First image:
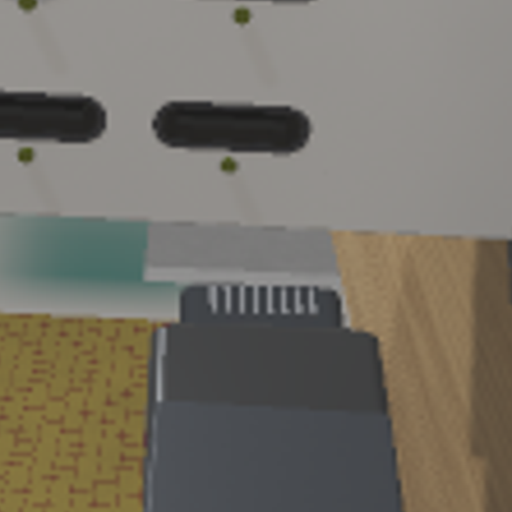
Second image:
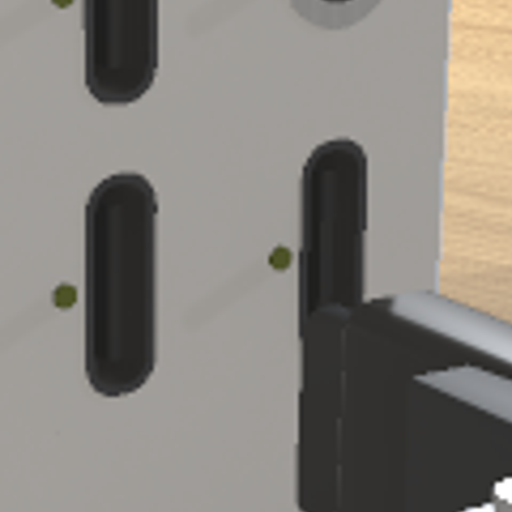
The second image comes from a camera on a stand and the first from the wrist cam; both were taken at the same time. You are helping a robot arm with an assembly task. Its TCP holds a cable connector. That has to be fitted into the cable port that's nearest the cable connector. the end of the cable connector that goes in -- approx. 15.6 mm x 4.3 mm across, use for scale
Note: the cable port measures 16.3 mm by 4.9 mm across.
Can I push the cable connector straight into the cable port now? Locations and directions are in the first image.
No. Shift the cable connector 0.0028 m left. Then guide it straight in.
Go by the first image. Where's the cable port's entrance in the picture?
x=231, y=127
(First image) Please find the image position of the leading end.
x=260, y=300
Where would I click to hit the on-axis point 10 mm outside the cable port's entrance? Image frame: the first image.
x=231, y=183
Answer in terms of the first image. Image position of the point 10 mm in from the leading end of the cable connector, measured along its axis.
x=264, y=379
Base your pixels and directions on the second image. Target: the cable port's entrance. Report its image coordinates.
x=121, y=285
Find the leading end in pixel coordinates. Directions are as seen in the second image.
x=321, y=410
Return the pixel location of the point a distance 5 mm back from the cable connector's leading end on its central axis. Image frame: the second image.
x=362, y=429
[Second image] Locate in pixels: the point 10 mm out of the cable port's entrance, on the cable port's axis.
x=191, y=315
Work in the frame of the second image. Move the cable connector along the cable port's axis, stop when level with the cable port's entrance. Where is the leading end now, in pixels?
x=118, y=321
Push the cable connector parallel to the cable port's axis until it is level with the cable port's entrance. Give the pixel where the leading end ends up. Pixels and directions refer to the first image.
x=256, y=130
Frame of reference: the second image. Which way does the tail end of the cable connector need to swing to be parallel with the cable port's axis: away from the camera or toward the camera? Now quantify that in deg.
Toward, 0.6 degrees
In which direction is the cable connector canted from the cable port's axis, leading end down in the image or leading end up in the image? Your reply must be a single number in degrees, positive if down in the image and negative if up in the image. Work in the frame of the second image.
-1.3
